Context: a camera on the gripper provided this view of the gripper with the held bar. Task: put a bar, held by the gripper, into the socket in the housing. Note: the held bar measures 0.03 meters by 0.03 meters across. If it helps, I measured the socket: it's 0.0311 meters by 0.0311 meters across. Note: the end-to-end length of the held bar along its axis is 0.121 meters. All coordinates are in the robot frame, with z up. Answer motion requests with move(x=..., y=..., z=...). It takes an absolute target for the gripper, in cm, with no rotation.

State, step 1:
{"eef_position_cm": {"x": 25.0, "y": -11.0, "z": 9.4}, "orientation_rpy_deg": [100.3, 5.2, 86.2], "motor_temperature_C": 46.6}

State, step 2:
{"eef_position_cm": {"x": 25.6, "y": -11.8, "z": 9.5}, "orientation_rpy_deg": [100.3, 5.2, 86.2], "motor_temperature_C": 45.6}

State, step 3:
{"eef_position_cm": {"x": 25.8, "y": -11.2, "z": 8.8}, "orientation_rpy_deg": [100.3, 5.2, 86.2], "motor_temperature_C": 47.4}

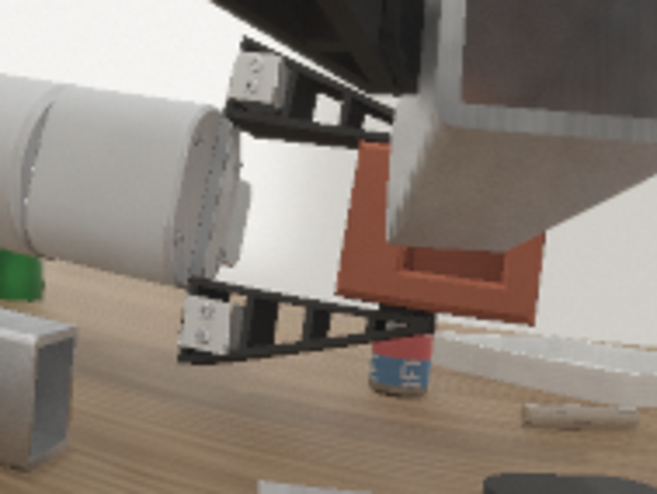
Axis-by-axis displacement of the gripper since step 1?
{"x": 0.8, "y": -0.2, "z": -0.6}
